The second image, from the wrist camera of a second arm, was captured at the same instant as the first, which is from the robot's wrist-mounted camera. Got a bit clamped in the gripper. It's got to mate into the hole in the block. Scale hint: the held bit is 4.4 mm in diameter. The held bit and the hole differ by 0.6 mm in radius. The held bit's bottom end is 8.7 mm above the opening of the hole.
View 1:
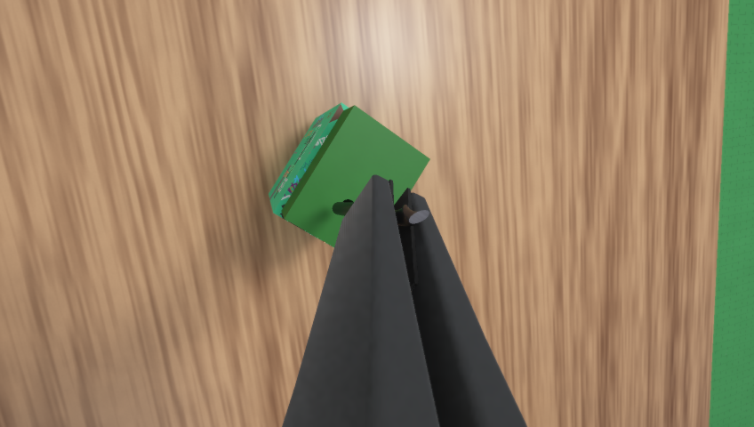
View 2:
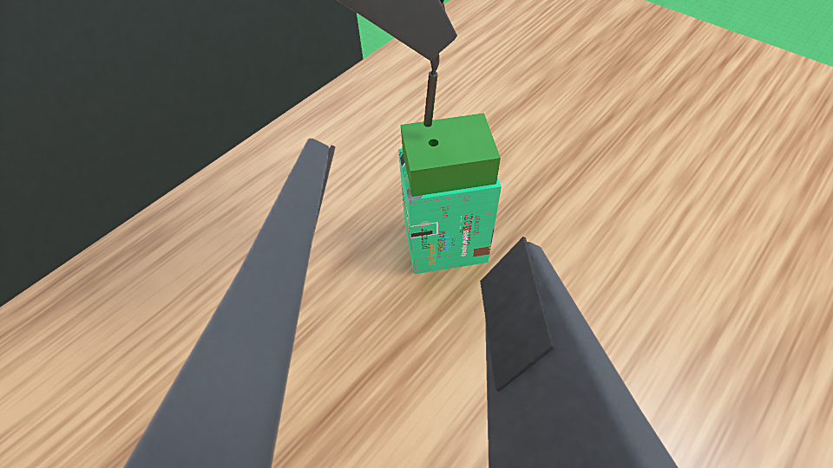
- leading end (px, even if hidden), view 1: [338, 208]
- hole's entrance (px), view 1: [347, 206]
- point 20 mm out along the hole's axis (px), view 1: [360, 214]
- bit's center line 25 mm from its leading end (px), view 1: [357, 210]
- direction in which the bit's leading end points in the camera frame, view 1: [-0.31, -0.05, 0.95]
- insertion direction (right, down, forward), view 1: [-0.28, -0.15, 0.95]
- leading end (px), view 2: [427, 124]
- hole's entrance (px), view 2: [433, 142]
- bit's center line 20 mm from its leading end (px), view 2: [431, 92]
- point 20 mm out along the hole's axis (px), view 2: [433, 113]
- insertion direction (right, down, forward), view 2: [0.04, 0.57, 0.82]
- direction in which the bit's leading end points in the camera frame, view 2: [-0.06, 0.60, 0.80]
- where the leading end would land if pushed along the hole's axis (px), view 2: [427, 137]
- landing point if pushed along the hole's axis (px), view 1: [333, 205]
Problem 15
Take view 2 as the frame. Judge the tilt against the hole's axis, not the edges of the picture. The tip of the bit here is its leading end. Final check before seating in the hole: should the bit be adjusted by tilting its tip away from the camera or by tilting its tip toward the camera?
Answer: It should be adjusted by tilting its tip 3° away from the camera.
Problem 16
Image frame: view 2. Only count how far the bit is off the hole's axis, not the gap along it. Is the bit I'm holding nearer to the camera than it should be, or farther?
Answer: It's farther than it should be.
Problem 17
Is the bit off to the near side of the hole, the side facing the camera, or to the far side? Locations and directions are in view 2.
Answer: far
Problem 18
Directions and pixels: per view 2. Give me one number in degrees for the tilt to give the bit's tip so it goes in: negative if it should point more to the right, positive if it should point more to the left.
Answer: -6°
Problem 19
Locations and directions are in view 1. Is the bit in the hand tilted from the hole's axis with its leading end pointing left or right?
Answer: left
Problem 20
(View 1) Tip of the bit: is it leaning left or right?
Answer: Left.
